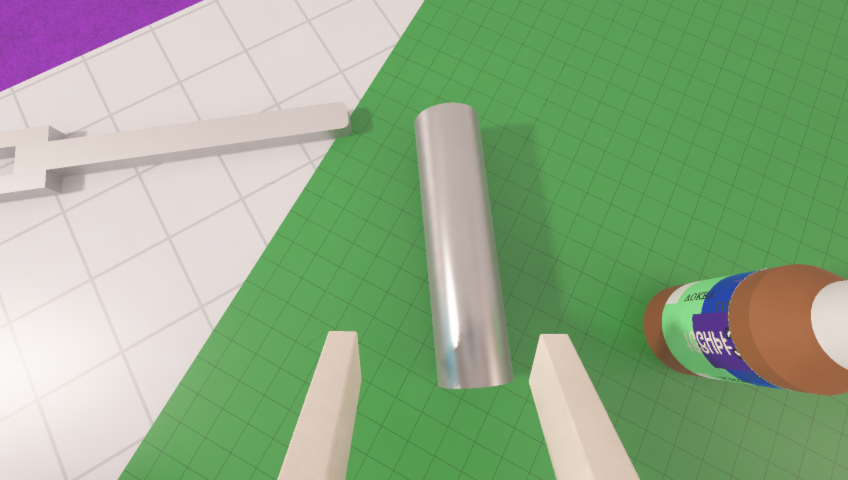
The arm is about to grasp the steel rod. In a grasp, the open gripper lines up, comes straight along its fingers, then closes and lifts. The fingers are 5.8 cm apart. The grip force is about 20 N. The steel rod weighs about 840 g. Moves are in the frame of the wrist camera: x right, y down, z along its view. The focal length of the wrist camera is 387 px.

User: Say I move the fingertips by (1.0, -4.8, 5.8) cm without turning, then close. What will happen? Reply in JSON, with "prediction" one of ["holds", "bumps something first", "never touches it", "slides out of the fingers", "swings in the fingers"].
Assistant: {"prediction": "holds"}
